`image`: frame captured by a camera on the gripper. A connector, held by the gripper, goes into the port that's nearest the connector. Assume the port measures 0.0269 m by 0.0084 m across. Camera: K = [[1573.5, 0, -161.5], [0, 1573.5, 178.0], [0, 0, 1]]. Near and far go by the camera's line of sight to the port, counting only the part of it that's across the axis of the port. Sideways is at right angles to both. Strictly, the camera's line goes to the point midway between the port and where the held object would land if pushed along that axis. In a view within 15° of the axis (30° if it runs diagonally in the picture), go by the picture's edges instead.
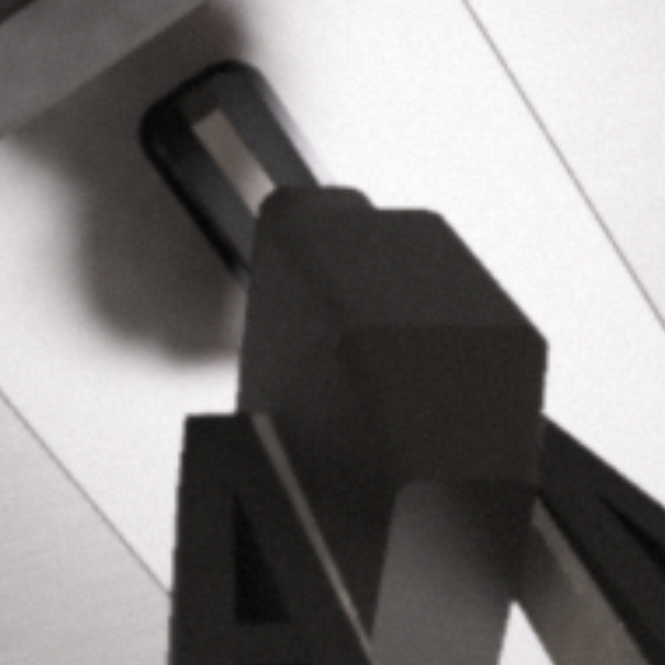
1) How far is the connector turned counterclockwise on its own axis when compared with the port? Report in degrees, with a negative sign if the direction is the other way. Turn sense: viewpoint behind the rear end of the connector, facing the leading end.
-37

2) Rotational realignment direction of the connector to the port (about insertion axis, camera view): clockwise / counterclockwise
counterclockwise

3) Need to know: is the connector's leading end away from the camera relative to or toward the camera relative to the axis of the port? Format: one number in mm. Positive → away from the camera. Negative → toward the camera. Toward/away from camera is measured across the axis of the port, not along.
3.6

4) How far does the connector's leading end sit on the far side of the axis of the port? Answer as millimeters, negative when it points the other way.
3.6
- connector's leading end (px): (294, 351)
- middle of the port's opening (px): (280, 224)
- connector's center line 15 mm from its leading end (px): (360, 473)
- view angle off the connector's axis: 35°
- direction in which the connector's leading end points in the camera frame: [-0.01, -0.41, 0.91]
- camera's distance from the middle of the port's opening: 12.4 cm
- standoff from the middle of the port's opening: 10.3 mm
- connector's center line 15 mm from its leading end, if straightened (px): (360, 473)
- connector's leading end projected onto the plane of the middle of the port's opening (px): (257, 283)
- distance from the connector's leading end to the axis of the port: 5.2 mm
